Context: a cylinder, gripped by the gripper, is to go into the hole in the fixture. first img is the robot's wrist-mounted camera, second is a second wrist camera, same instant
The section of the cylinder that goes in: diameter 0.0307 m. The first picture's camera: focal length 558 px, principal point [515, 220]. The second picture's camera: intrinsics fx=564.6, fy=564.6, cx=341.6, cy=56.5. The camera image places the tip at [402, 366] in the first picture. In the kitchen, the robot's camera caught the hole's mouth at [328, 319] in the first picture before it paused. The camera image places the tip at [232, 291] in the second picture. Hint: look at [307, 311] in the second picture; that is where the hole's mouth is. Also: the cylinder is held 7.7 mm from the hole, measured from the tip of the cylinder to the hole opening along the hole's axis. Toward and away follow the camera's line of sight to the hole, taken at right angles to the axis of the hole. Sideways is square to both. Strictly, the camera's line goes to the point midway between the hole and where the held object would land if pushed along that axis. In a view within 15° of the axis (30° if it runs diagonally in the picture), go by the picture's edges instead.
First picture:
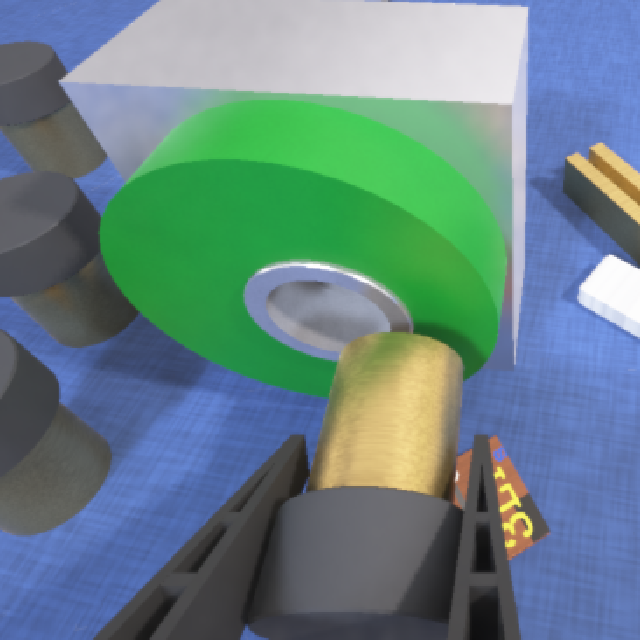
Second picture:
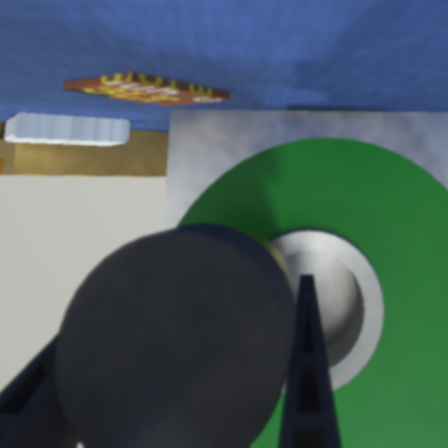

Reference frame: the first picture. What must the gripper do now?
Swing the cylinder's back end 5° left and 2° farther from the camera, pivoting on its tip. Move the cylinder 0.021 m left. Then guide it straight in.
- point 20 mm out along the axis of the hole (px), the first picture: [300, 392]
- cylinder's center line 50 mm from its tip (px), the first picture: [363, 606]
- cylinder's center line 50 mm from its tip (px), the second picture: [178, 345]
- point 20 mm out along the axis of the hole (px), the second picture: [310, 329]
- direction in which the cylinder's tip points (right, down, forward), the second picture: [0.00, 0.22, 0.98]
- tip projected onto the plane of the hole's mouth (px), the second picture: [235, 285]
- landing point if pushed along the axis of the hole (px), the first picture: [409, 340]
